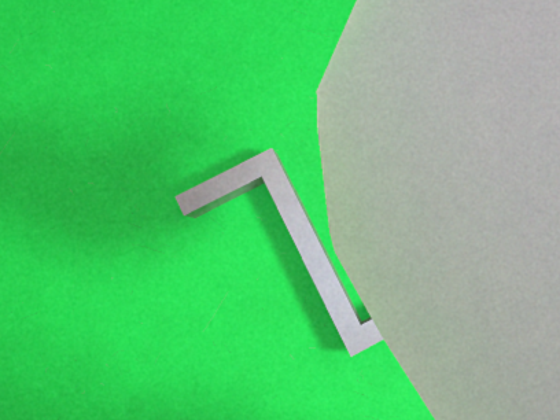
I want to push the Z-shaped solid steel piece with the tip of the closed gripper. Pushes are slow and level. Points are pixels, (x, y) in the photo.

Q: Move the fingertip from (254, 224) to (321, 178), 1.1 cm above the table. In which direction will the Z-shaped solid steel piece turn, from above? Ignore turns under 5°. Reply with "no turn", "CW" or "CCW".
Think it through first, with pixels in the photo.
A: In the photo, it goes mostly right.
The center of mass is at (312, 249).
The push's line passes above the center of mass.
Pushing right, above the center of mass, turns it clockwise.
Answer: CW
